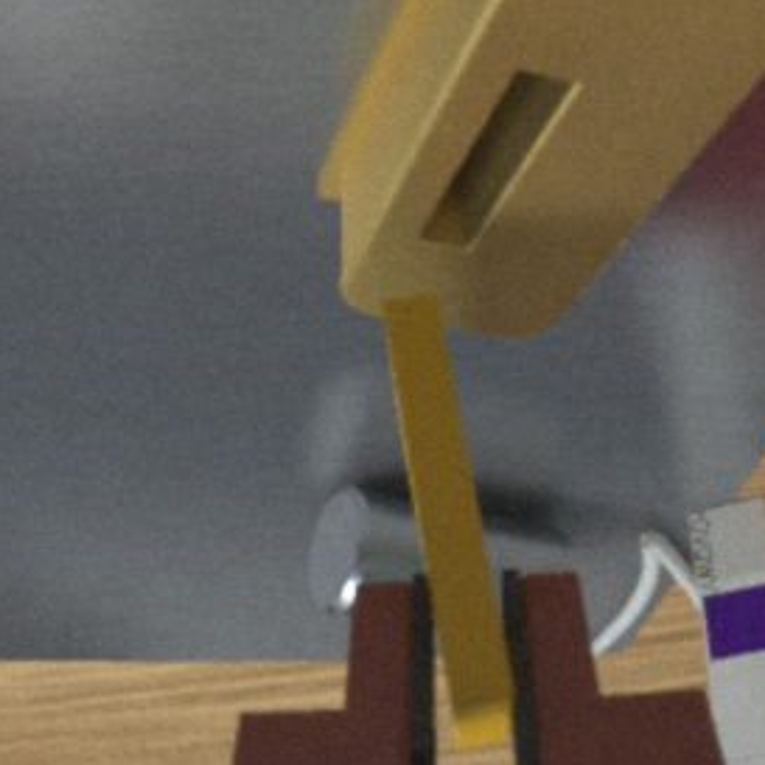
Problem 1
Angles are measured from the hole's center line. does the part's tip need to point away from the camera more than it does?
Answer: yes

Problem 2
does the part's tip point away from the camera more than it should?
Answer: no

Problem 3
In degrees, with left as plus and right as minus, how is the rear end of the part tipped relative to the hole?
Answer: -7°

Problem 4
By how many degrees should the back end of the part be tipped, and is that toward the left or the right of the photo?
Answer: 7°, toward the left.

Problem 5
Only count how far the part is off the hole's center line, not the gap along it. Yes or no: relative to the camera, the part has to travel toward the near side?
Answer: Yes

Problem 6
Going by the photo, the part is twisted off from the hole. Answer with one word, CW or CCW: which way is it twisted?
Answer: CCW

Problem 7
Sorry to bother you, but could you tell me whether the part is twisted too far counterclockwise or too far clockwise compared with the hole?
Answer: Counterclockwise

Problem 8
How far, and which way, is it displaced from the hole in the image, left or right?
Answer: 10.9 mm left

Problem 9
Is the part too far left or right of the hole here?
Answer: left

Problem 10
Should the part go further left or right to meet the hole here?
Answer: right
